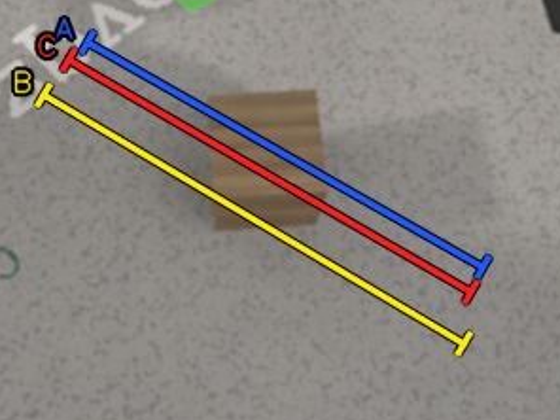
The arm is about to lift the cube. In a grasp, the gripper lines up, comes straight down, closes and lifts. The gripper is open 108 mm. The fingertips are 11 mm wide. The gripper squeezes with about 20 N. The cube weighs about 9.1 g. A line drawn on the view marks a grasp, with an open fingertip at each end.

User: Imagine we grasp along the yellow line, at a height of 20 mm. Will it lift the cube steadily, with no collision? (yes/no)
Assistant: no
